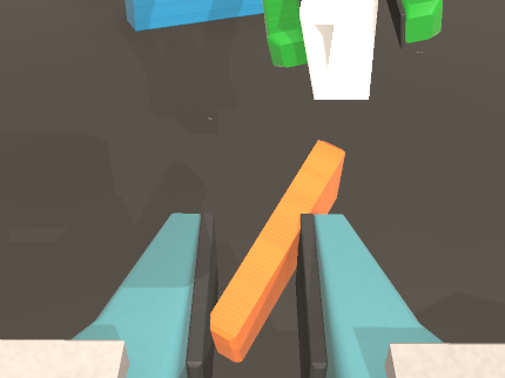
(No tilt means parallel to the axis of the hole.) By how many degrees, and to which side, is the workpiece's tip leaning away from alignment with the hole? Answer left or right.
20 degrees, right
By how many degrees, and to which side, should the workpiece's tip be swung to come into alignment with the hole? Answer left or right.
20 degrees, left
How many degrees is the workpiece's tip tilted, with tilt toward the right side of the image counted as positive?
20°
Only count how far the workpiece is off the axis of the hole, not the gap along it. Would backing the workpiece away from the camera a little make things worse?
Yes
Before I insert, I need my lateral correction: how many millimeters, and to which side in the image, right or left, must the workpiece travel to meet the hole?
1.5 mm, left
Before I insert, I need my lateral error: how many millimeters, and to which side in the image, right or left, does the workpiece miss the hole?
1.5 mm, right
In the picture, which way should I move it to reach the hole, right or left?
left
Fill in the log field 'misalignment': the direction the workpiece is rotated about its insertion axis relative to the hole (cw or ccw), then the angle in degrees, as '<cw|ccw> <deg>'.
cw 11
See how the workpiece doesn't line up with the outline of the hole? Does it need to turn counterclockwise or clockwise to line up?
counterclockwise
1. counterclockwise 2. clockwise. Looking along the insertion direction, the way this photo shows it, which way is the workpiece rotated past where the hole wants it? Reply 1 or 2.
2
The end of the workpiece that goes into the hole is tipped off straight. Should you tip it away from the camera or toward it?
away
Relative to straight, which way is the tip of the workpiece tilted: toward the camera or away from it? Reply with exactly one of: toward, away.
toward
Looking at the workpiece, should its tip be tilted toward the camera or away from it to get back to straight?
away
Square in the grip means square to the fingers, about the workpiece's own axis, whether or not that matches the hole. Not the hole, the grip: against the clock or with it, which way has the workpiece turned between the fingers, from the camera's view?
against
